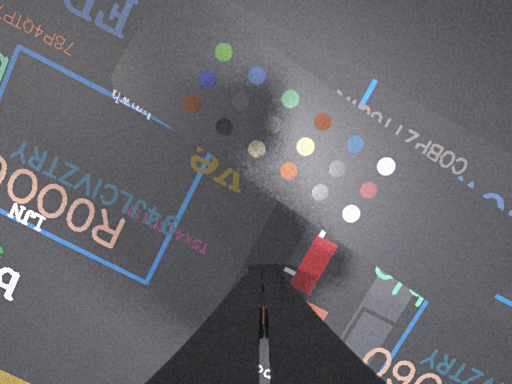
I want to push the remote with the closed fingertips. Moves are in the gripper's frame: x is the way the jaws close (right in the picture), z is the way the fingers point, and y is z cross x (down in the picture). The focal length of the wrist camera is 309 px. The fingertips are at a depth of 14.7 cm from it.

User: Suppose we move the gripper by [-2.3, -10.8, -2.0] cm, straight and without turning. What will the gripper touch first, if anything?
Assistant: The remote

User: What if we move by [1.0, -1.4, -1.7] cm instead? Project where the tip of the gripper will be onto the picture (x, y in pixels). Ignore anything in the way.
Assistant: [286, 260]

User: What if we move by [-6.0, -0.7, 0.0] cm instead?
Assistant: [136, 262]

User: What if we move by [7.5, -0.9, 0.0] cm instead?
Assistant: [423, 257]

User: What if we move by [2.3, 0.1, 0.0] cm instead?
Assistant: [312, 278]
